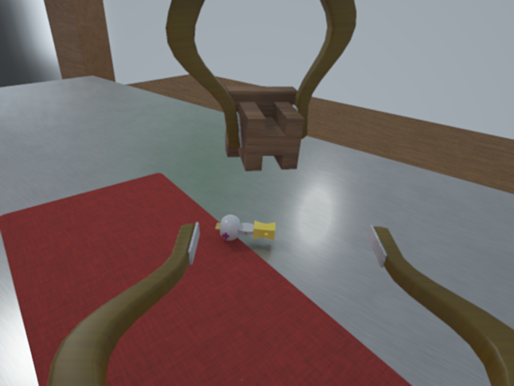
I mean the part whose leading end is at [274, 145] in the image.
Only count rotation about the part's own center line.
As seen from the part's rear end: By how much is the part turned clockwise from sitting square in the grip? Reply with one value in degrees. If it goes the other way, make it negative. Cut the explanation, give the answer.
-7
